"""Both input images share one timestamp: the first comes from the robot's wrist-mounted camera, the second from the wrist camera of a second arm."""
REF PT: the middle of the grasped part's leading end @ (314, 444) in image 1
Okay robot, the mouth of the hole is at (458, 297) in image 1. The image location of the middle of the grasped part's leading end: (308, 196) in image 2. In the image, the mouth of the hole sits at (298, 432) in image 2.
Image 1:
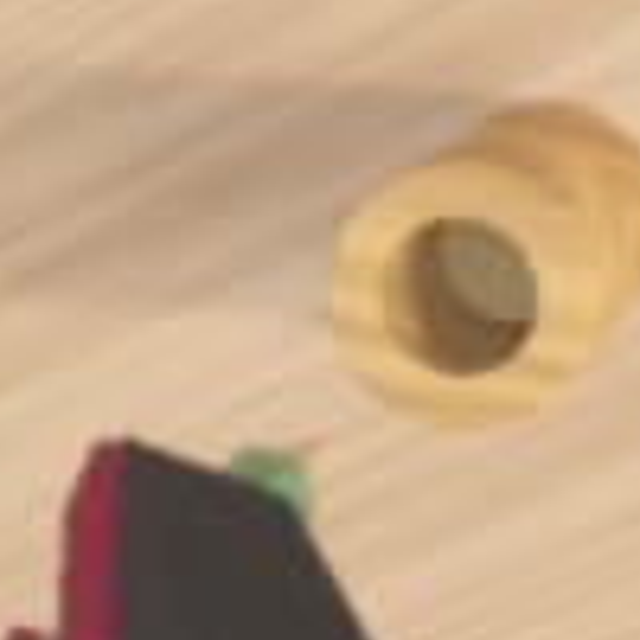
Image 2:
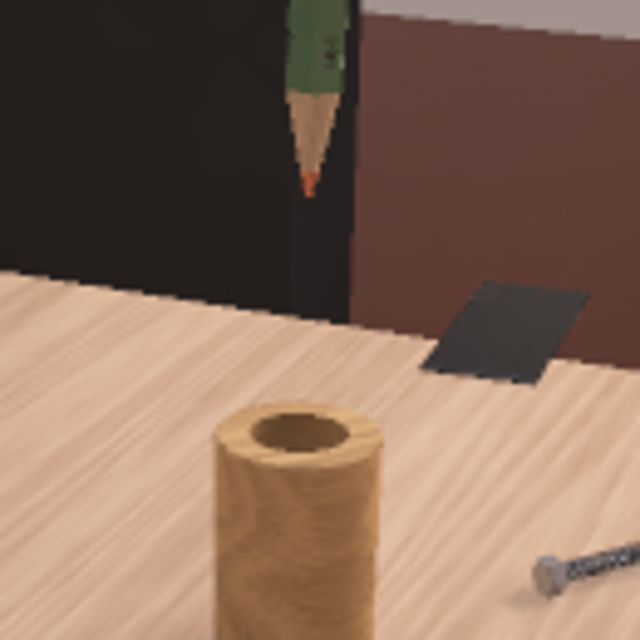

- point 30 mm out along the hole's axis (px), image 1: (375, 371)
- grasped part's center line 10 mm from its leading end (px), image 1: (282, 478)
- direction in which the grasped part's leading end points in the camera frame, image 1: [0.32, -0.31, 0.89]
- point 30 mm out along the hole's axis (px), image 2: (303, 241)
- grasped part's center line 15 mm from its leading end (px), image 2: (314, 88)
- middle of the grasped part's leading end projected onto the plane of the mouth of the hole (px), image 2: (301, 446)
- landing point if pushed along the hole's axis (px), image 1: (427, 341)
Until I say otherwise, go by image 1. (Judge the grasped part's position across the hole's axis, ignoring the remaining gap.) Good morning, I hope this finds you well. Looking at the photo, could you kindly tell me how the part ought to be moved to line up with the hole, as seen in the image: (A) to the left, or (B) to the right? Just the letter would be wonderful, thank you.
B
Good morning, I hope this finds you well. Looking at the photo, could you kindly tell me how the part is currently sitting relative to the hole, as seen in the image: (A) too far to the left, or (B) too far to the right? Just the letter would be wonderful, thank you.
A
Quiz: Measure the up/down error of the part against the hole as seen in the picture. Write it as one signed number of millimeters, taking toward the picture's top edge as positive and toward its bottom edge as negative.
-4.5 mm
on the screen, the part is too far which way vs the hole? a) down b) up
a
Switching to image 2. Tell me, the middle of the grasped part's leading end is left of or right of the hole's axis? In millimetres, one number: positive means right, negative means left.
0.5
